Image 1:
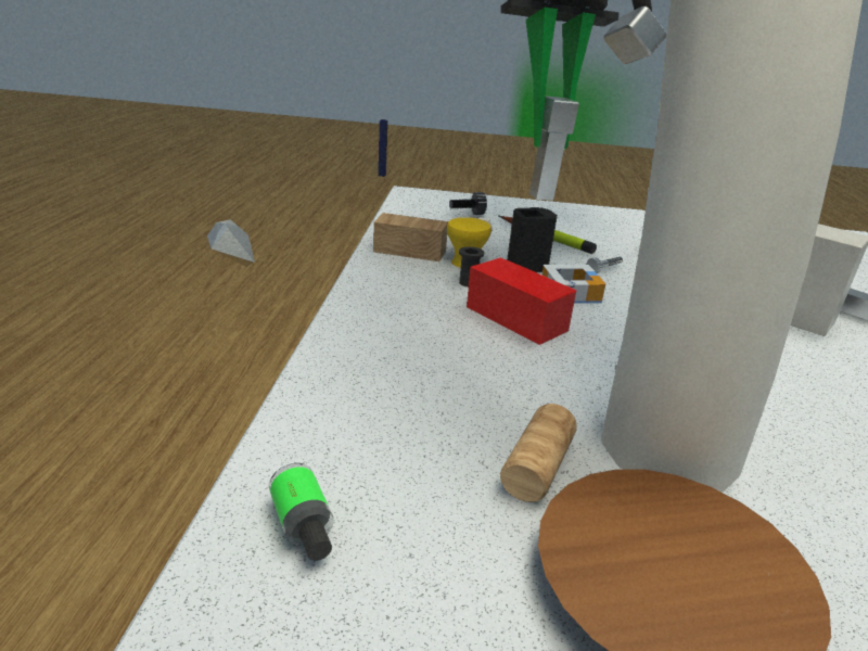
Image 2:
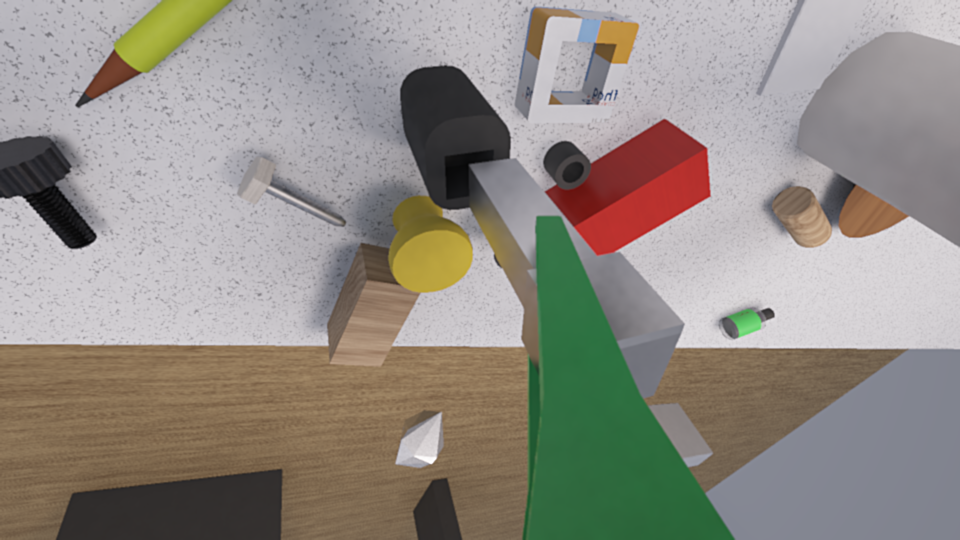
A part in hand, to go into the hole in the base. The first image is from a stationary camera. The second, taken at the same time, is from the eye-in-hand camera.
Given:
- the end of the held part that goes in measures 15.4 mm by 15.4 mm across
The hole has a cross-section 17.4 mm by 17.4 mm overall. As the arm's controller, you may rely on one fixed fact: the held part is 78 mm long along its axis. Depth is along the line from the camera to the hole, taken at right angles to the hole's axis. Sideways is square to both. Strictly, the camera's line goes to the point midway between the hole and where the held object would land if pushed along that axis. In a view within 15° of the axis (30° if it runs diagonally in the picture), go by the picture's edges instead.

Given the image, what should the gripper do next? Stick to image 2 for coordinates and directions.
Tilt the part's back end 2.8° away from the camera, pivoting on its tip. Move the part 5.2 mm left and 3.1 mm away from the camera. Then slide it straight in.
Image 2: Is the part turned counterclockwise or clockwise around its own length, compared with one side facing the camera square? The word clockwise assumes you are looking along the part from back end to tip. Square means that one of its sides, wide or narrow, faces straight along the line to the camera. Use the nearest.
Clockwise
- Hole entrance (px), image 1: (531,213)
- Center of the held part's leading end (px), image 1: (541,197)
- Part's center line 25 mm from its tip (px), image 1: (547,167)
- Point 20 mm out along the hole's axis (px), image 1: (534,190)
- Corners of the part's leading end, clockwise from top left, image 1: (529,193), (545,194), (553,200), (536,199)
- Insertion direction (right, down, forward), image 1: [-0.07, 0.88, 0.48]
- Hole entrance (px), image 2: (469,175)
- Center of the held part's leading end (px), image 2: (492,183)
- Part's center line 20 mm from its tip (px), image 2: (514,216)
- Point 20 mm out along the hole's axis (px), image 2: (487,206)
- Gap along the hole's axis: 15.0 mm
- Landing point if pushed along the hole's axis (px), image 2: (478,160)
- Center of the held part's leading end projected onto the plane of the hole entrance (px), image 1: (538,214)
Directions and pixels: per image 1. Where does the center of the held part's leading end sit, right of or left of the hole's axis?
Right
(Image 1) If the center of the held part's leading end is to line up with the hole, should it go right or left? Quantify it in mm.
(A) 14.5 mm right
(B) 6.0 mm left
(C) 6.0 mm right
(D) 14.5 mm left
B
